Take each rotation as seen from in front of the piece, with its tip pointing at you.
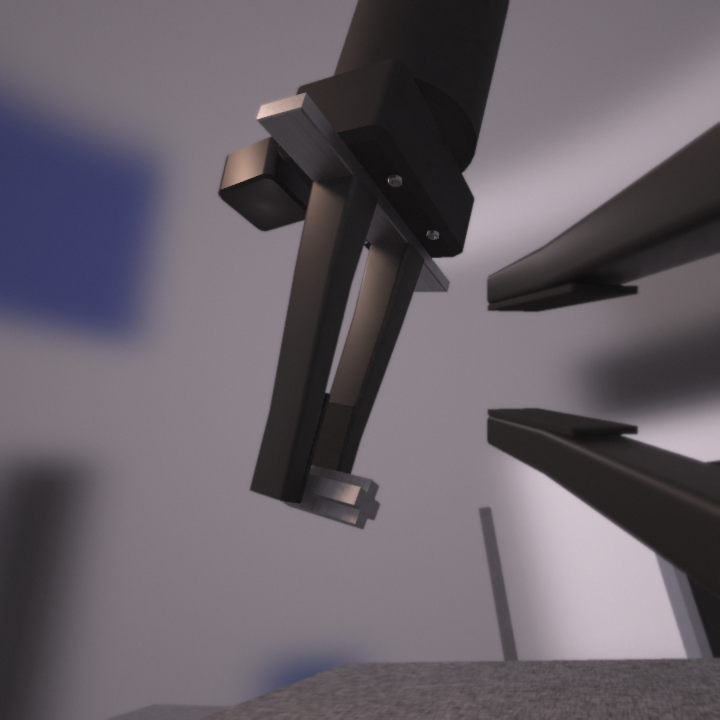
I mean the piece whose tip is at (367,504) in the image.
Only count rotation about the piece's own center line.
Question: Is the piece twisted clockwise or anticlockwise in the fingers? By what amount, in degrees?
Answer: 15.0 degrees clockwise
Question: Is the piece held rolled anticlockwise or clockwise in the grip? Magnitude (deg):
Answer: 15.0 degrees clockwise
